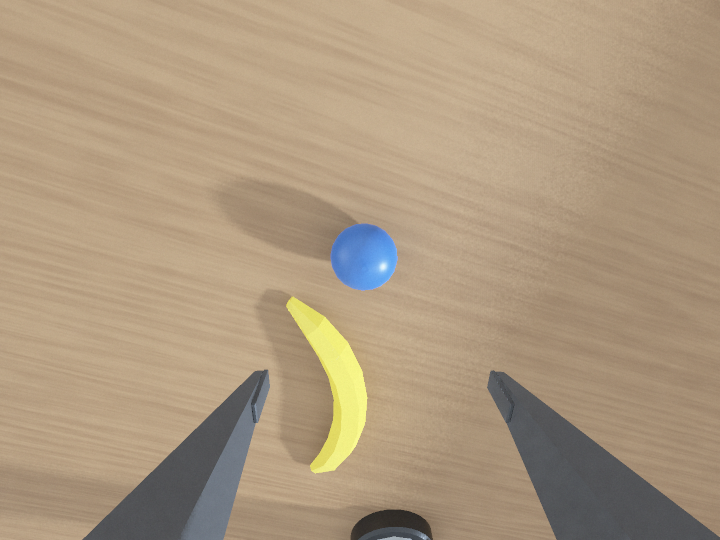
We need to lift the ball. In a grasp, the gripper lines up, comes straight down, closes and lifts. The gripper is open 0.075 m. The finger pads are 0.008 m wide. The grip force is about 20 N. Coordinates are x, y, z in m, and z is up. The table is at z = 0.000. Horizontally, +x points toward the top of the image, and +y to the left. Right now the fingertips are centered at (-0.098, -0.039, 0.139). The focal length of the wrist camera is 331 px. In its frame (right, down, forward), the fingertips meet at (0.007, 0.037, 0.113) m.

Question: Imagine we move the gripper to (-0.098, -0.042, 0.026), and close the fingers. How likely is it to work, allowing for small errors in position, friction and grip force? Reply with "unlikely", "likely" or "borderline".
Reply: likely

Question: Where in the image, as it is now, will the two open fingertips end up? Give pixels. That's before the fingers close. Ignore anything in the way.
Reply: (314, 261) and (428, 262)

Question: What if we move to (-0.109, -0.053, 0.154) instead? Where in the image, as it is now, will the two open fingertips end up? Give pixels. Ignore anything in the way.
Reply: (307, 441) and (546, 440)

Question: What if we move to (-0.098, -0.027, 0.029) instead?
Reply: (291, 263) and (407, 264)

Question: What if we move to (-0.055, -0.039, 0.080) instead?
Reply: (290, 214) and (453, 216)

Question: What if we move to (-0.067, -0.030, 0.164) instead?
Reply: (192, 345) and (508, 347)

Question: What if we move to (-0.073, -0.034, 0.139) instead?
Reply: (245, 315) and (484, 317)

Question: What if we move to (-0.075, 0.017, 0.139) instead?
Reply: (82, 321) and (324, 323)

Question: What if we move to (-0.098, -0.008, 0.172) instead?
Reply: (111, 471) and (417, 470)

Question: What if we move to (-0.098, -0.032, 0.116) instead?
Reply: (266, 339) and (451, 340)
